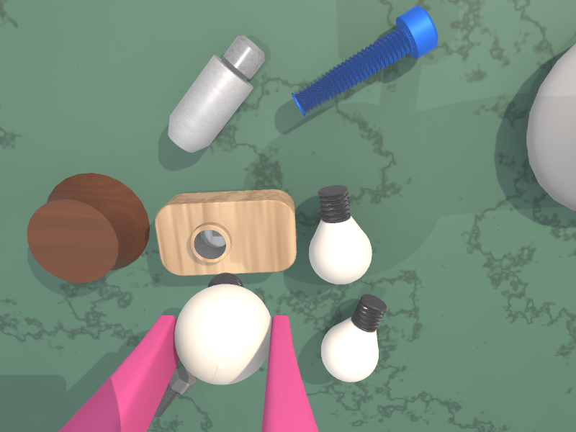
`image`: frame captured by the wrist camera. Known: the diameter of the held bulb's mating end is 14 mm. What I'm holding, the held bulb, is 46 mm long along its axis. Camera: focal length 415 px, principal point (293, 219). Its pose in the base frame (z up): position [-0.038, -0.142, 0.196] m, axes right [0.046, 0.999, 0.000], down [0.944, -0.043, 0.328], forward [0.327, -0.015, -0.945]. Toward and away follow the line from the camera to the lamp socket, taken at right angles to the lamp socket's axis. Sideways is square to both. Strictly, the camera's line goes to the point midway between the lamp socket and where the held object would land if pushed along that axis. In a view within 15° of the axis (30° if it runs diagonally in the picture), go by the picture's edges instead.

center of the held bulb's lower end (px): (225, 288)
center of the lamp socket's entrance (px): (209, 244)
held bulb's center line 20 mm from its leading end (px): (225, 314)
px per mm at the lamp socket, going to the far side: 2.0
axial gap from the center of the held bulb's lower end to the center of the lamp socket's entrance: 32 mm
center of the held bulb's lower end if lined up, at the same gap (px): (193, 277)
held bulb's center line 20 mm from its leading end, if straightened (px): (216, 317)
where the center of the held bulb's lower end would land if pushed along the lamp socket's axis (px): (236, 254)
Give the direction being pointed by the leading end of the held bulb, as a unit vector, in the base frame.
[0.04, -0.15, -0.99]
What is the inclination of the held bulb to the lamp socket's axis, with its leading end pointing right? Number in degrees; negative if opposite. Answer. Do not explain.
-7
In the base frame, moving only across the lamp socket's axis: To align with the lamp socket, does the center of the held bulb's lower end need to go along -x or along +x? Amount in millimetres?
5 mm -x
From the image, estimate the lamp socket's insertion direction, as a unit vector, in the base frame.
[0.00, 0.00, -1.00]
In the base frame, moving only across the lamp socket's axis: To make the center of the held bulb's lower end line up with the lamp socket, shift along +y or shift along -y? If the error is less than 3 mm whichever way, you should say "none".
-y
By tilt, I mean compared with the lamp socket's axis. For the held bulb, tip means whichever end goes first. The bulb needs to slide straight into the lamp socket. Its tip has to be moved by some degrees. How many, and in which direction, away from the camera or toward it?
6 degrees, toward the camera.
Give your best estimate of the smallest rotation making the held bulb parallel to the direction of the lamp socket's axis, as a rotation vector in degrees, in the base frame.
[8, 3, 0]
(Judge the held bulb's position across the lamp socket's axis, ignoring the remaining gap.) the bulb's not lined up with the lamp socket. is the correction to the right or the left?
to the left
